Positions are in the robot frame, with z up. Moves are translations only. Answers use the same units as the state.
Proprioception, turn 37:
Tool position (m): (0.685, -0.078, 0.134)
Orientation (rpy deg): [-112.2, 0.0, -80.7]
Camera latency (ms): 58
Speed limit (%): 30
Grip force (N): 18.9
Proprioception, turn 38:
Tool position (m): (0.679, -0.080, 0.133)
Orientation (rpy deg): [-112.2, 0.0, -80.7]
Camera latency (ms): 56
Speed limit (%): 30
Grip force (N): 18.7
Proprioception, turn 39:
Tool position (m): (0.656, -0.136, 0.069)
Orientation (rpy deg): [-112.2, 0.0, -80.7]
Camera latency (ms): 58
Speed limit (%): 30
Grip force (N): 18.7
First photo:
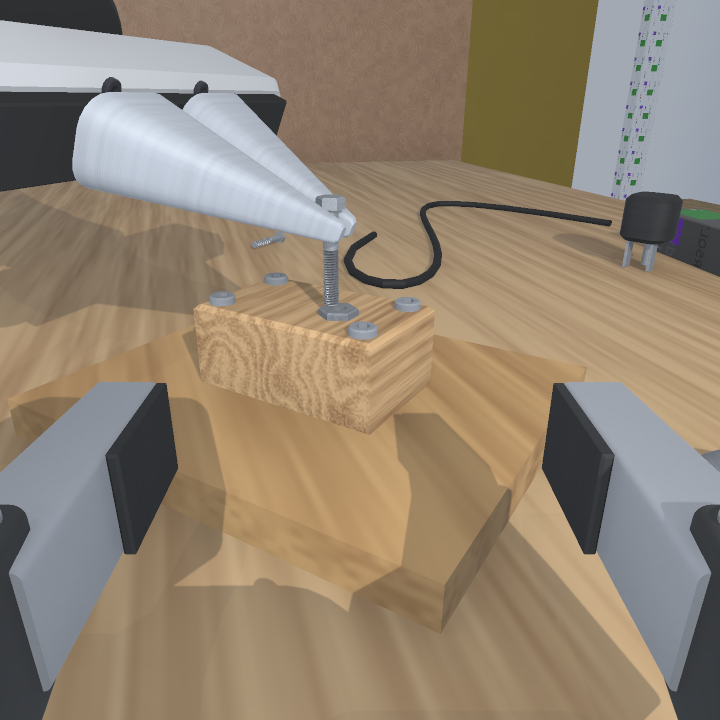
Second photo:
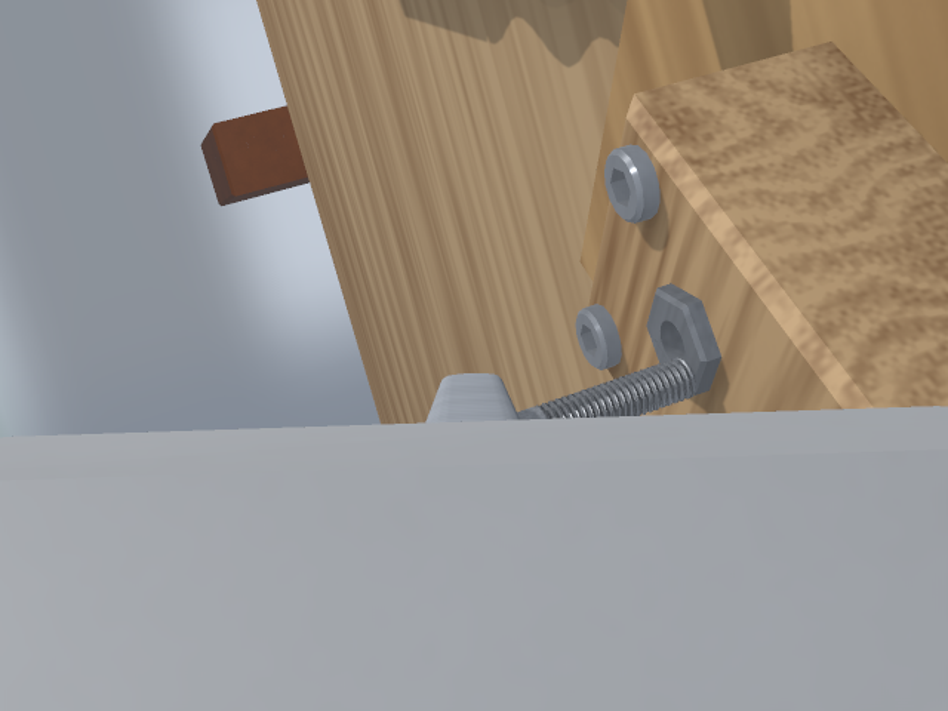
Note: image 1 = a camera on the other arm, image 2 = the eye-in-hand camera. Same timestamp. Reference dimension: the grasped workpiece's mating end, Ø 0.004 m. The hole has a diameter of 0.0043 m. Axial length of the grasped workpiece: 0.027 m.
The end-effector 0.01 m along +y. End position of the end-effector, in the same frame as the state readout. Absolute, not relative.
(0.656, -0.126, 0.069)

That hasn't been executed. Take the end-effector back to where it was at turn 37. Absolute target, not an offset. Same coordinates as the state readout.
(0.685, -0.078, 0.134)

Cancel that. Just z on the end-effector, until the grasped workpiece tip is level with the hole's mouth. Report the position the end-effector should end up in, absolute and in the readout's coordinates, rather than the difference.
(0.656, -0.136, 0.069)
